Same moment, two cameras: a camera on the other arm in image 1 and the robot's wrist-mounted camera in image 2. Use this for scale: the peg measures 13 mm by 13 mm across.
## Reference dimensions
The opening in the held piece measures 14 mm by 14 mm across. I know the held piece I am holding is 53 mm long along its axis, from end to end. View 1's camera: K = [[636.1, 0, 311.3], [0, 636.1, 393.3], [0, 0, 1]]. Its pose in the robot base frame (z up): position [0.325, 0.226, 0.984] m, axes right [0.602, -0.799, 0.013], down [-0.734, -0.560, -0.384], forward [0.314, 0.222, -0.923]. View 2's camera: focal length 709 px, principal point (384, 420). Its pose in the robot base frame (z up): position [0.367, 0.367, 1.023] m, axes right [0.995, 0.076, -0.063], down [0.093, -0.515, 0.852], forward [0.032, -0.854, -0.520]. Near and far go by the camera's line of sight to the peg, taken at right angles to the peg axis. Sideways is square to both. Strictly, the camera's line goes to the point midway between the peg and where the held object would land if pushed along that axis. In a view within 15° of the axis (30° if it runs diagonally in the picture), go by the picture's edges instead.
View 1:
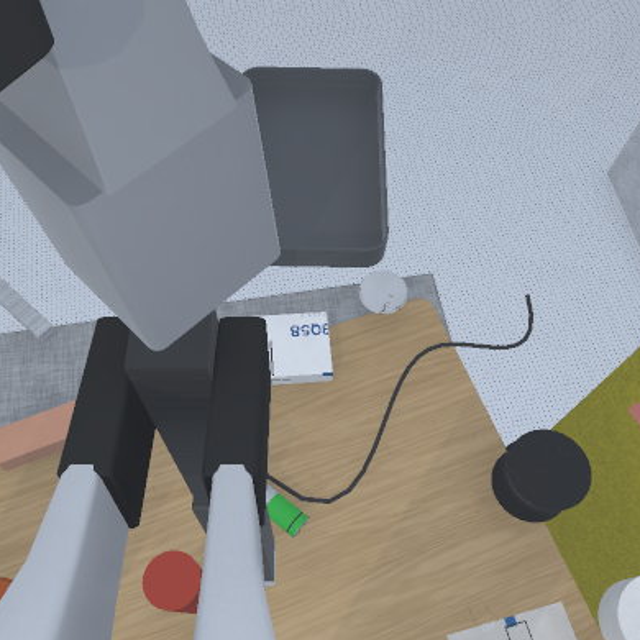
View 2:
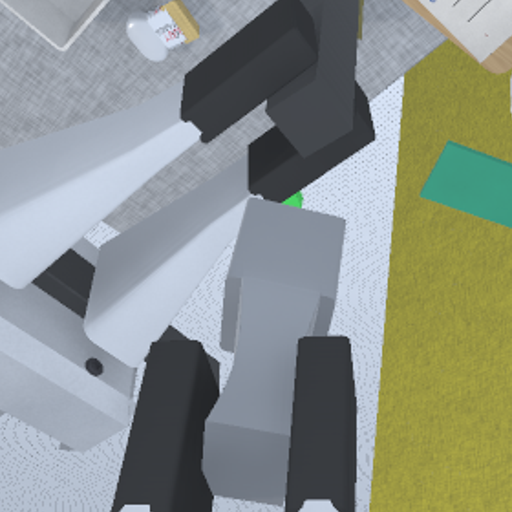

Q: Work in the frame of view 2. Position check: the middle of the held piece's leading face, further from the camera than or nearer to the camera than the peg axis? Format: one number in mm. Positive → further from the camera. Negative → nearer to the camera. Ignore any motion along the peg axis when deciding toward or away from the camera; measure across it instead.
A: 9.5
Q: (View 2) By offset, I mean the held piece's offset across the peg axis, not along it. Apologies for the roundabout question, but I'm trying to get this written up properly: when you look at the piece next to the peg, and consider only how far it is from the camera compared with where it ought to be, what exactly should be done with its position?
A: Move it closer to the camera
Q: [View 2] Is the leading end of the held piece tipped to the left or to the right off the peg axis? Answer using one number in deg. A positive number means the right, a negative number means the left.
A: 3
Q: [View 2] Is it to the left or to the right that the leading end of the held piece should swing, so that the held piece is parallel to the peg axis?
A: Left
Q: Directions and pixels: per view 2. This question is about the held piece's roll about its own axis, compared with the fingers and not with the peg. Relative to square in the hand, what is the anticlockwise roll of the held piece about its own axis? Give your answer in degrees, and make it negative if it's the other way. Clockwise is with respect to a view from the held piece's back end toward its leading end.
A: -15
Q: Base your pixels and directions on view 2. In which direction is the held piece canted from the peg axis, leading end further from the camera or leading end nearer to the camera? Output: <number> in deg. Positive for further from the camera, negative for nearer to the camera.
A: 3
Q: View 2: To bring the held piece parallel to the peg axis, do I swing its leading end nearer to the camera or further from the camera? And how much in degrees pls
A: 3 degrees nearer
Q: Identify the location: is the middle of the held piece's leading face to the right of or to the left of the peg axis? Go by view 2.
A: Left
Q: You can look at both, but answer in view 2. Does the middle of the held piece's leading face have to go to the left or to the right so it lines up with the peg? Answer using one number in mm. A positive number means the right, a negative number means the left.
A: 0.7
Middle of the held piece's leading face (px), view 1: (171, 257)
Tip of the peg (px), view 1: (169, 332)
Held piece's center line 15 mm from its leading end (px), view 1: (130, 157)
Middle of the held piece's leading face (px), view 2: (291, 245)
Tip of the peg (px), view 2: (309, 121)
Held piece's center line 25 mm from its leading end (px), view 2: (273, 336)
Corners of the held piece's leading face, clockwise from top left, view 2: (247, 194), (347, 217), (330, 290), (239, 270)
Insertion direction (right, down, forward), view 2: [0.01, -0.83, 0.56]
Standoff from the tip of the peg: 27.5 mm
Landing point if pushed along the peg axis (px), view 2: (301, 159)
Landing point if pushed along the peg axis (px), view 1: (206, 371)
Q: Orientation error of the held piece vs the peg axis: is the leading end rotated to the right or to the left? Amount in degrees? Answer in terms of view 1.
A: 4 degrees right
